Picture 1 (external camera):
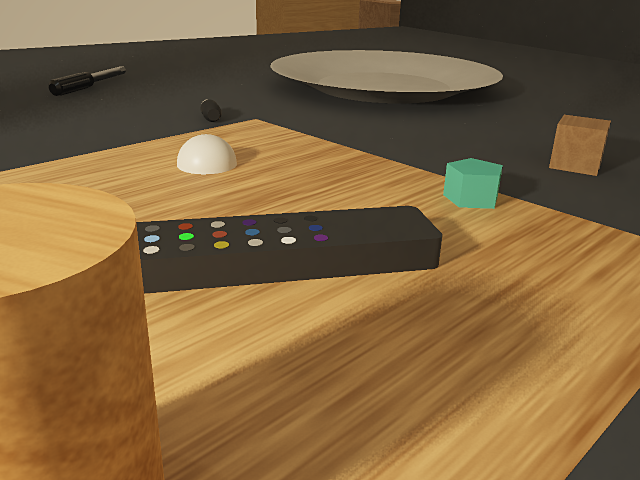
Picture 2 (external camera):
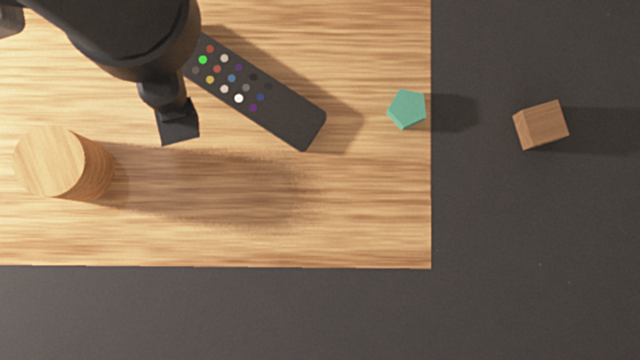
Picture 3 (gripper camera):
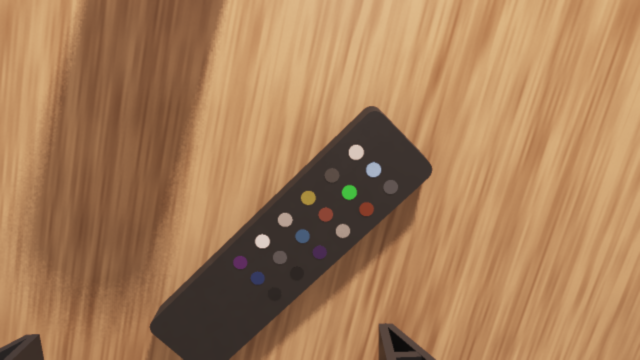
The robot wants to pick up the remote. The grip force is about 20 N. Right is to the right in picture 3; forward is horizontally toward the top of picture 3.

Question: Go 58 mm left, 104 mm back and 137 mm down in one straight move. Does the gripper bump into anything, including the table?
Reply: No
